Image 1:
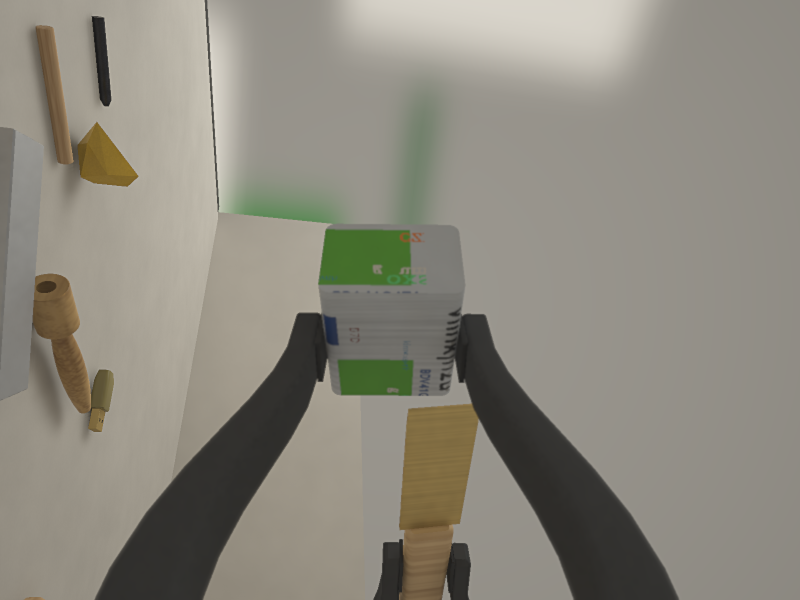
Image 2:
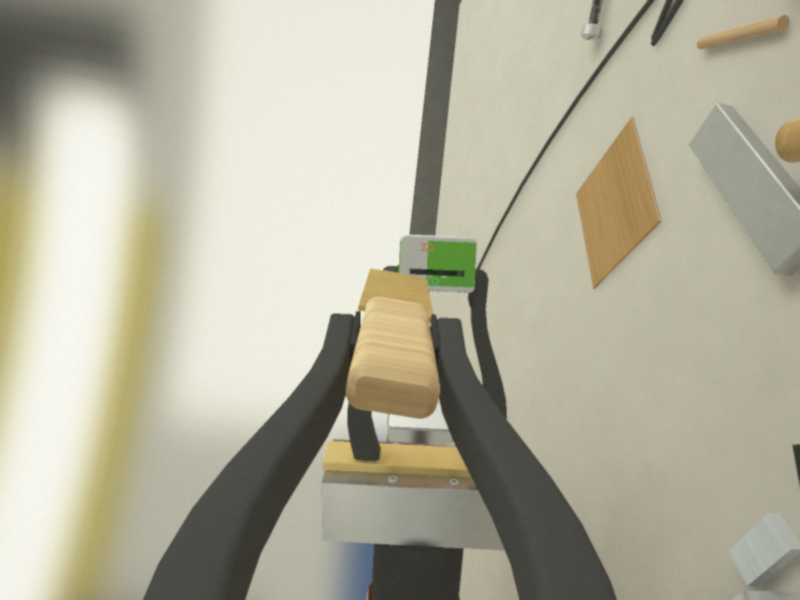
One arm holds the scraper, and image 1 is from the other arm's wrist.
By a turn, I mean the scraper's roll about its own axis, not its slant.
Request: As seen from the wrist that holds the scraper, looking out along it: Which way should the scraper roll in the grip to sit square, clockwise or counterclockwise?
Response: counterclockwise
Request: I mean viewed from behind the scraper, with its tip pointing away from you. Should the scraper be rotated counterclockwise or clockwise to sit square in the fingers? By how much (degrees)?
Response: 8° counterclockwise
